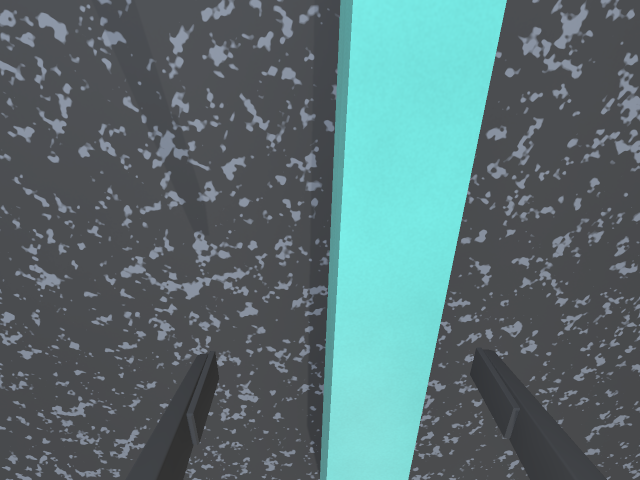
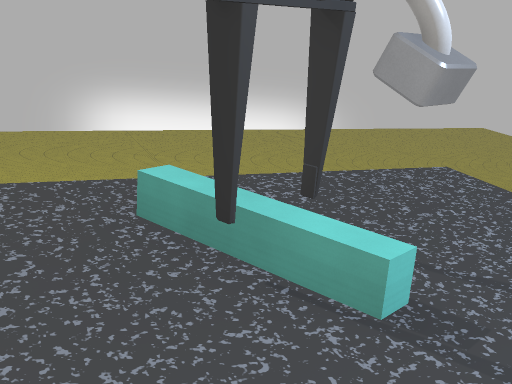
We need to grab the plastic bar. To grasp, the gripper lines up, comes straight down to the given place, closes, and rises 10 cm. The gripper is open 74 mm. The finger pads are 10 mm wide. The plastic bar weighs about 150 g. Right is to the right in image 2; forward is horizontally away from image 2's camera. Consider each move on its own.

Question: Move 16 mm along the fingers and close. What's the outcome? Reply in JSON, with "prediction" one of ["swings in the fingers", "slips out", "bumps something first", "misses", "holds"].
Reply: {"prediction": "holds"}

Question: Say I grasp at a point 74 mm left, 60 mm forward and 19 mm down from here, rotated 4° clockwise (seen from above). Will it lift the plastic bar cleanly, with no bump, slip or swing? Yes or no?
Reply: Yes

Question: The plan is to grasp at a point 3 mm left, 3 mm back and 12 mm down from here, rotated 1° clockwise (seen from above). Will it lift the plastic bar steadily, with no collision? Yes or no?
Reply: Yes
